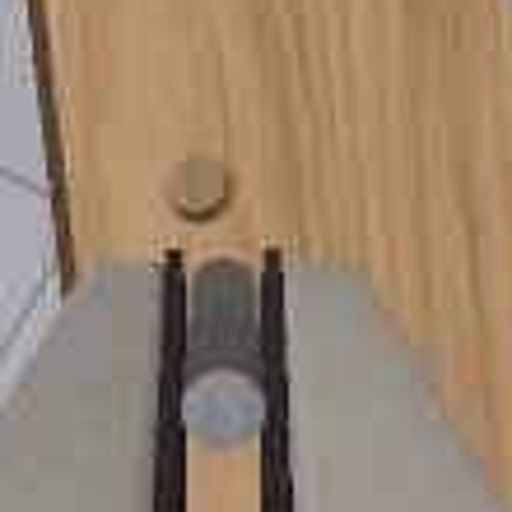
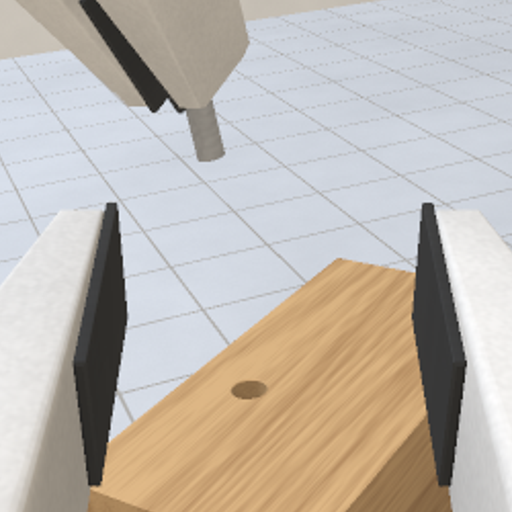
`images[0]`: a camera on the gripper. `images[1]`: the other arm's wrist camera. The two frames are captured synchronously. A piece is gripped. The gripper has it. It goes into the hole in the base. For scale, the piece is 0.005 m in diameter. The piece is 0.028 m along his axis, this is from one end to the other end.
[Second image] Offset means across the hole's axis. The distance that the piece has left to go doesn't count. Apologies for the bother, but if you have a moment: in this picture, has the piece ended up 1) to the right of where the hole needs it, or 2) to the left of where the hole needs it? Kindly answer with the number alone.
2

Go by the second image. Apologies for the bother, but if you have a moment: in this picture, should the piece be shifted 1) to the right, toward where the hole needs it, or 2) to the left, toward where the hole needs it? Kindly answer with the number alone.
1

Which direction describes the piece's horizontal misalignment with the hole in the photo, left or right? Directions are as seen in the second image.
Left

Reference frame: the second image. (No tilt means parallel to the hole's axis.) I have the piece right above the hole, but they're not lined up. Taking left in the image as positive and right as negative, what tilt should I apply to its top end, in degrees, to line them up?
-8°

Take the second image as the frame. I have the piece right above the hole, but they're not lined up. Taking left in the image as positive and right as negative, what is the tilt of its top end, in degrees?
8°

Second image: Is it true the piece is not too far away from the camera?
No
